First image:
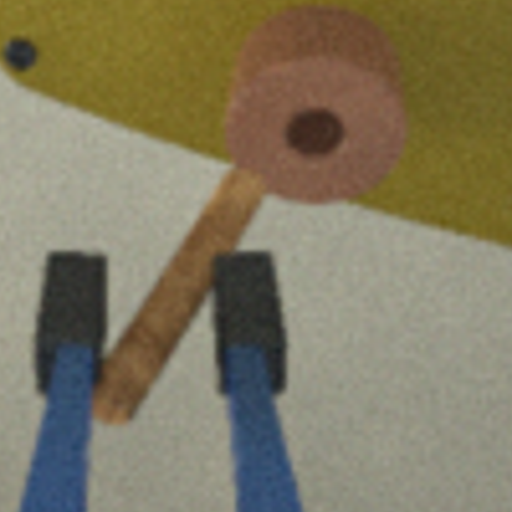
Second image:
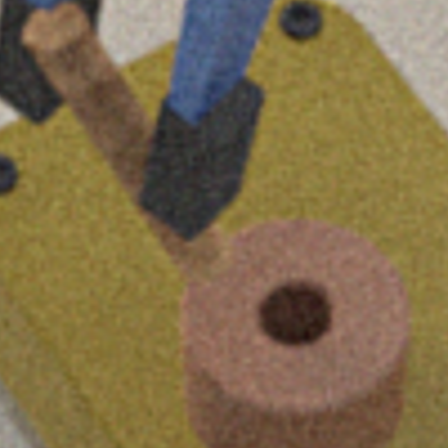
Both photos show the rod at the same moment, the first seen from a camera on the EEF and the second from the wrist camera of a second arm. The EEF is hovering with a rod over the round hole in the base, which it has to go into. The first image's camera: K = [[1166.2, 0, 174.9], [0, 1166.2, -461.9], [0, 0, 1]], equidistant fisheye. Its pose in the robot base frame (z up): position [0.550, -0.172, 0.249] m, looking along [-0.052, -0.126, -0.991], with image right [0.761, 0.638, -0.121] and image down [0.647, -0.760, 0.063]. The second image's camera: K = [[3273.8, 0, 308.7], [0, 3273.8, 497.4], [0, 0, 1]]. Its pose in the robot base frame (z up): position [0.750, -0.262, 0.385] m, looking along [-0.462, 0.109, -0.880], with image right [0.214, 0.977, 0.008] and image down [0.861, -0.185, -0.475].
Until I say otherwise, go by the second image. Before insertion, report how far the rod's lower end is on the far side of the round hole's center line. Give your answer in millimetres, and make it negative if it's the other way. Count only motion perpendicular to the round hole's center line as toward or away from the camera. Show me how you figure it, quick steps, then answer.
The second image: tip at (206, 260), round hole at (295, 312)
The first image: tip at (245, 183), round hole at (315, 135)
Let g be the gap along the axis, d the offset away from the second image's camera, and s the offset to the right in the second image
s ≈ -7.9 mm
In the second image it looks 4.6 mm out along the axis: 0.52 g + 0.85 d + 0.02 s = 4.6
In the first image it looks 5.7 mm out along the axis: 0.54 g - 0.67 d - 0.51 s = 5.7
Solving: g = 5.7 mm, d = 2.1 mm
Final answer: 2.1

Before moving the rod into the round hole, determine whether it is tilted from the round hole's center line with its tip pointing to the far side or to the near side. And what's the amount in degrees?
Near side, 4 deg

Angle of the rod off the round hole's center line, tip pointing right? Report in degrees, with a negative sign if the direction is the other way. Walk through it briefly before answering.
Tip at (206, 260)
30 mm back along its center line: (73, 57)
If it were straight, that would be at (199, 60)
The difference has a component of 126.8 px left
At about 12.35 px/mm, that's 126.8 / 12.35 = 10.3 mm
Its tail end leans asin(10.3 / 30) = 20° that way, so its tip points right
Final answer: 20
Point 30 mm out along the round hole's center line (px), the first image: (310, 303)
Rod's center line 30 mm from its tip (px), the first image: (125, 379)
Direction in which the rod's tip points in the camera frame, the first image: [0.41, -0.23, 0.88]
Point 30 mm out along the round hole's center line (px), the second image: (297, 120)
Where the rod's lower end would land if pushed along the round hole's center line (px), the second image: (207, 293)
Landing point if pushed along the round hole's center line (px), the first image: (249, 156)

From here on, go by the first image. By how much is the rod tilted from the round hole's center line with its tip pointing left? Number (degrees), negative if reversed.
-17
